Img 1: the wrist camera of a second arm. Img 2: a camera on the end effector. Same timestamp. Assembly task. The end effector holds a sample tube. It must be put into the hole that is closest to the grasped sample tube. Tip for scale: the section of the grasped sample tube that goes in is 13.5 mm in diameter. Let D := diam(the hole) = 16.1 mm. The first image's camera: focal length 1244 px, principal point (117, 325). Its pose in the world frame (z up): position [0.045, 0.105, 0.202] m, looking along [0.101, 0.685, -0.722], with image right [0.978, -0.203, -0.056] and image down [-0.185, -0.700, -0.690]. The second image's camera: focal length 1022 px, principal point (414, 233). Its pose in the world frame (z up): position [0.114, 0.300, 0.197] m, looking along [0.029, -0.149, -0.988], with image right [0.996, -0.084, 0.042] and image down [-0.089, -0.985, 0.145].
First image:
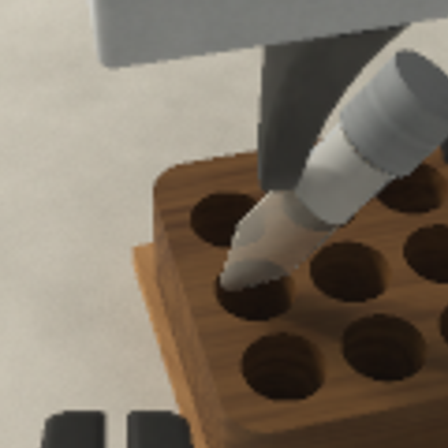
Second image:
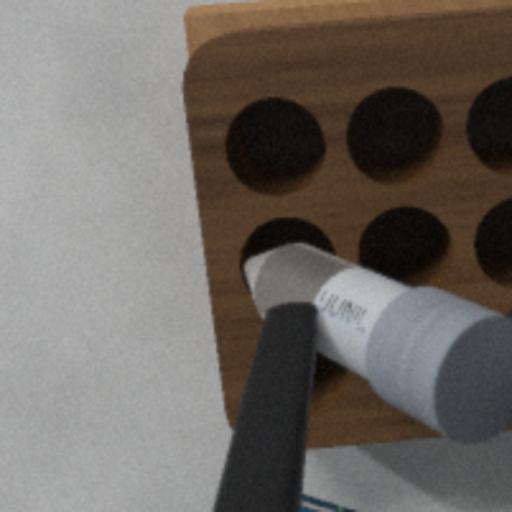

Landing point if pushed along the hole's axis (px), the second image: (255, 263)
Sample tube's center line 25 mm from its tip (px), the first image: (309, 204)
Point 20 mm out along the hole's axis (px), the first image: (260, 218)
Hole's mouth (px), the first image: (255, 289)
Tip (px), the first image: (227, 284)
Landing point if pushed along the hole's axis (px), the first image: (227, 291)
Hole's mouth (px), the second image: (288, 264)
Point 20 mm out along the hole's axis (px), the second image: (279, 300)
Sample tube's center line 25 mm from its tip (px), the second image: (338, 308)
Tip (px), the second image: (253, 266)
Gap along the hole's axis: 2.2 mm
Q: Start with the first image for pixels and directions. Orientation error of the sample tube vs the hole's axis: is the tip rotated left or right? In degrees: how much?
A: 34° left
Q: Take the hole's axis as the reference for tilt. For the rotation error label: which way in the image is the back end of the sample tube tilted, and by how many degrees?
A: Right, 34°
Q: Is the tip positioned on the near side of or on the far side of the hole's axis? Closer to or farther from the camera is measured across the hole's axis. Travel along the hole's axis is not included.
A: Near side
